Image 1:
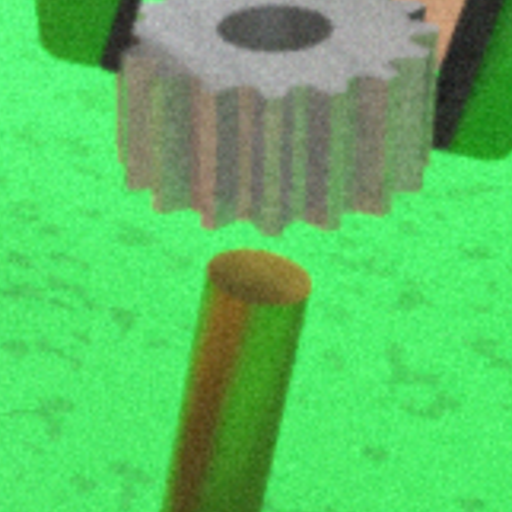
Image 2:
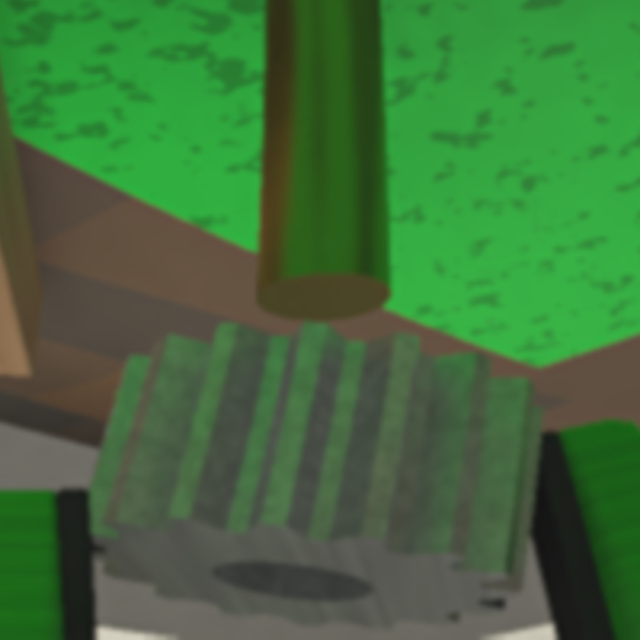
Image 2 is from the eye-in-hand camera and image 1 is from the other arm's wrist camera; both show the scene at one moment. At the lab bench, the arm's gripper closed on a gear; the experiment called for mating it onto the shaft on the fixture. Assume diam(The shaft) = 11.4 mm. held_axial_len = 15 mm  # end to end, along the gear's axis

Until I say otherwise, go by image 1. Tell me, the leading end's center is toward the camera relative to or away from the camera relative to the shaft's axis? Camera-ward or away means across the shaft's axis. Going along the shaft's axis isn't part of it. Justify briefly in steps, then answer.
Image 1: leading end at [271, 160], shaft at [259, 276]
Image 2: leading end at [330, 404], shaft at [323, 298]
Let g be the gap along the axis, d the offset away from image 1's camera, and s the offset to the right in image 1
s ≈ -1.1 mm
In image 1 it looks 12.2 mm out along the axis: 0.86 g + 0.51 d = 12.2
In image 2 it looks 8.9 mm out along the axis: 0.93 g - 0.35 d + 0.15 s = 8.9
Solving: g = 11.5 mm, d = 4.6 mm
=> Away
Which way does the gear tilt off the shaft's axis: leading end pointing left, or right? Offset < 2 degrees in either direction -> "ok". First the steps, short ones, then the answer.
Leading end at [271, 160]
10 mm back along its center line: [273, 74]
If it were straight, that would be at [288, 76]
The difference has a component of 15.3 px left
At about 9.77 px/mm, that's 15.3 / 9.77 = 1.6 mm
Its back end leans asin(1.6 / 10) = 9° that way, so its leading end points right
=> Right
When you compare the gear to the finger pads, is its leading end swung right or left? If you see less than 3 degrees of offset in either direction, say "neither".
Right
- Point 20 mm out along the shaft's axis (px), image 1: [293, 111]
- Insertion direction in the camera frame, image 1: [-0.08, 0.83, 0.55]
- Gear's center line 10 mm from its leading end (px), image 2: [307, 519]
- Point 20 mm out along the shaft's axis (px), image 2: [316, 517]
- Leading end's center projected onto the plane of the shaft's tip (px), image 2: [333, 277]
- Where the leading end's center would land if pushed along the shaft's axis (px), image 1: [252, 253]
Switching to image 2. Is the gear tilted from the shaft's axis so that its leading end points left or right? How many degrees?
8 degrees right
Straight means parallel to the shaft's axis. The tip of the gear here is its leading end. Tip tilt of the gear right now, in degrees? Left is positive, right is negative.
-8°
